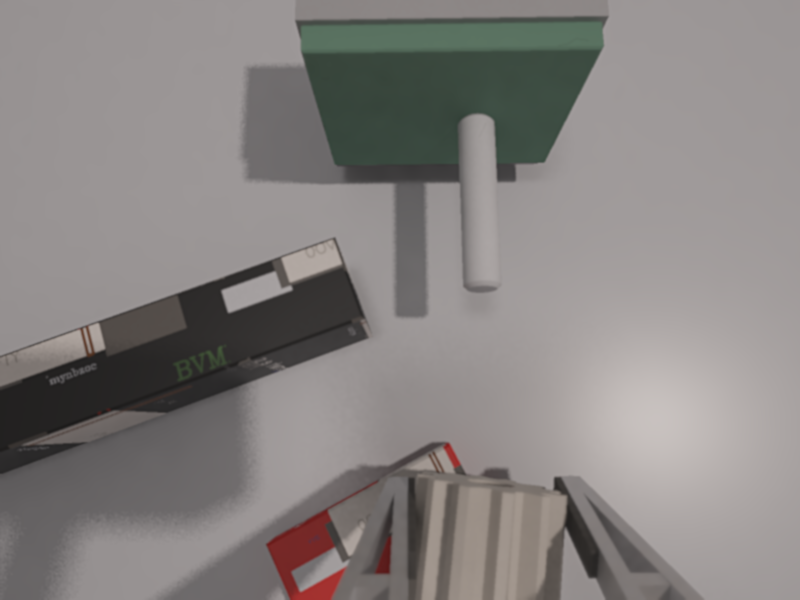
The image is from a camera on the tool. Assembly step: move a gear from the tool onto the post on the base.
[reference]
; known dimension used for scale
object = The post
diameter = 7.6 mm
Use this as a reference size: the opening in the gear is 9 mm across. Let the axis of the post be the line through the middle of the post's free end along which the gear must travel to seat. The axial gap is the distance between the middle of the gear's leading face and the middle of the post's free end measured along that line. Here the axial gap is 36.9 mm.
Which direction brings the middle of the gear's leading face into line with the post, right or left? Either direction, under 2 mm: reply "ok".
ok
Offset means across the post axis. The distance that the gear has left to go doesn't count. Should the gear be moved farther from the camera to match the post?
No
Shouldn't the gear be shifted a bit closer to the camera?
Yes
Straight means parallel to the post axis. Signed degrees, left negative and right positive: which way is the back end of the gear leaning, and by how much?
-7°
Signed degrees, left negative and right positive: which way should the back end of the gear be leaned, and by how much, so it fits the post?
+7°
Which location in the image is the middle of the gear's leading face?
(490, 483)
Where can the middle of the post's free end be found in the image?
(482, 289)
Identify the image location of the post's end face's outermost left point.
(467, 289)
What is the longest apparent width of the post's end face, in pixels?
30
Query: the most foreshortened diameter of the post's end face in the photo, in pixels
7
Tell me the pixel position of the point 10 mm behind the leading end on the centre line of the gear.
(485, 539)
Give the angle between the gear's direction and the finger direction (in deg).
66
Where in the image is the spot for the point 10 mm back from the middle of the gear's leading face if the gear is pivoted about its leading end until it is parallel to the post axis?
(492, 539)
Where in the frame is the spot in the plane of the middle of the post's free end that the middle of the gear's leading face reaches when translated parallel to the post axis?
(483, 293)
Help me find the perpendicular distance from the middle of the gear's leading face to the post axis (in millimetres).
3.2
